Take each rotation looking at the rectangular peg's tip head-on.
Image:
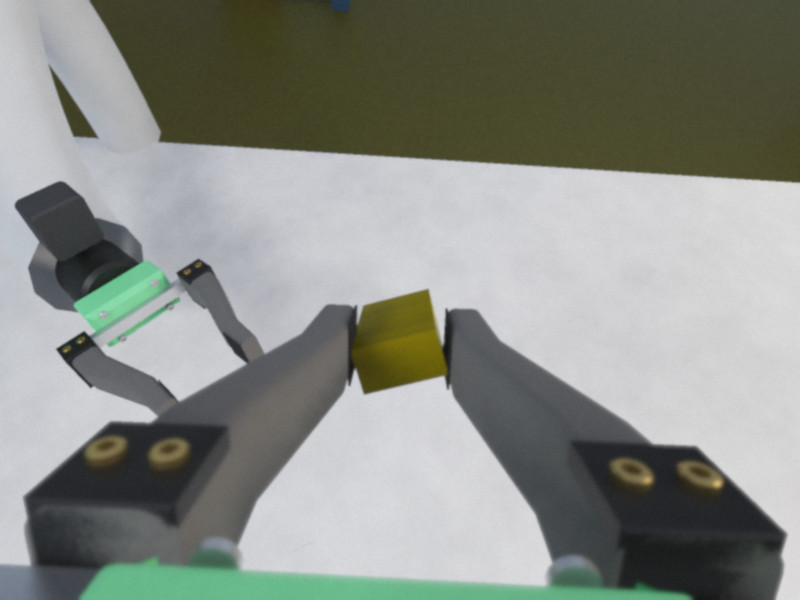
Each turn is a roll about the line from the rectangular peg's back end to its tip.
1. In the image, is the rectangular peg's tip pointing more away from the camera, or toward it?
away
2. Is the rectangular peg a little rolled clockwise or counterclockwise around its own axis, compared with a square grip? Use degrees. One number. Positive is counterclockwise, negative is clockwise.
-17
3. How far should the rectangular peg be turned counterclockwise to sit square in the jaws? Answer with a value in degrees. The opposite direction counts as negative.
17
